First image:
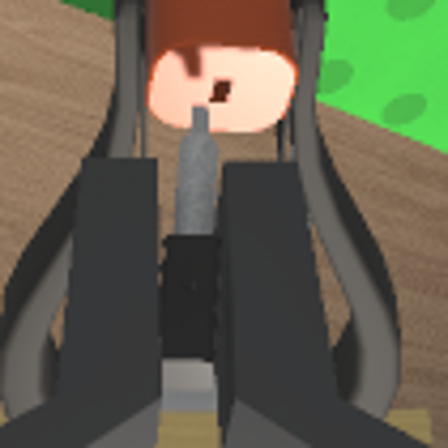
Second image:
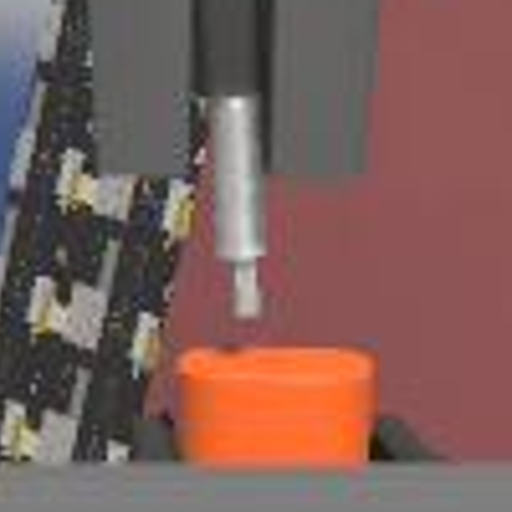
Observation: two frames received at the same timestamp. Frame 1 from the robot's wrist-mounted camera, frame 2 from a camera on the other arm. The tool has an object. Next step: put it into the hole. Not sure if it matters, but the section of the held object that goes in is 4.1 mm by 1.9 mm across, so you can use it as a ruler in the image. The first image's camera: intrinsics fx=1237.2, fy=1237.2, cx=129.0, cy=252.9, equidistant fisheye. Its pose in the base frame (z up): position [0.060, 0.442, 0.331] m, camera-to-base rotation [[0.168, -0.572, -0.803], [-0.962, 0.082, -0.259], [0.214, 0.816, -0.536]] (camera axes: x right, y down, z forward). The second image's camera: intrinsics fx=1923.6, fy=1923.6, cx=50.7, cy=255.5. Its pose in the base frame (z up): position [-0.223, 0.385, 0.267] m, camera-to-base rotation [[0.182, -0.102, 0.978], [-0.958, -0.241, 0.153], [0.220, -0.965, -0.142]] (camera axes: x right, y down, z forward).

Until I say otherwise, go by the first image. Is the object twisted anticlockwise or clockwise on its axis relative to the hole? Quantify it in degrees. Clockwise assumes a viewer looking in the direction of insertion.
Hard to tell from this view: probably between 4 degrees anticlockwise and 48 degrees anticlockwise. A closer look or another angle would help.

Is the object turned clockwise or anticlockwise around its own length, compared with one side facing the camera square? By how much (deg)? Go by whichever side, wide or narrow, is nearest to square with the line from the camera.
Hard to tell from this view: probably between 3 degrees clockwise and 41 degrees anticlockwise. I'd look again from closer, or from another side.

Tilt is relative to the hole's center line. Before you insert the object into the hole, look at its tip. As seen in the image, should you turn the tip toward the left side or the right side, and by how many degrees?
The left side, 4 degrees

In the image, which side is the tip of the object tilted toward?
Right

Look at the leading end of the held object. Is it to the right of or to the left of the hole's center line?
Left

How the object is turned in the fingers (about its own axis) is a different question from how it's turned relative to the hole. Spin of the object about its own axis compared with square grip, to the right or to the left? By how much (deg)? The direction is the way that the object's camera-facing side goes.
Can't tell exactly from this view: probably between 40 degrees left and 4 degrees right. A closer look or another angle would help.
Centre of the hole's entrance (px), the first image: (221, 90)
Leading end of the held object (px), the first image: (200, 116)
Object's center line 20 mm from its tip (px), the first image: (192, 251)
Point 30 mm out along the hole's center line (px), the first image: (231, 300)
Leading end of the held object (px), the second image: (245, 313)
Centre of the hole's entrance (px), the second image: (273, 360)
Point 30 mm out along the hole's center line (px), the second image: (278, 34)
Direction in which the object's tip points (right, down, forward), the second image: [0.07, 0.99, 0.09]
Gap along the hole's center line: 4.4 mm
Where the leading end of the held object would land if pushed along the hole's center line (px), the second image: (244, 360)
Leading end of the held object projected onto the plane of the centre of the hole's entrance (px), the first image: (199, 89)

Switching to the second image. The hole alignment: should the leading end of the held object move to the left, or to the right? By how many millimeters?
2.7 mm right

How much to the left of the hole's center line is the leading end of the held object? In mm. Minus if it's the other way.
+2.7
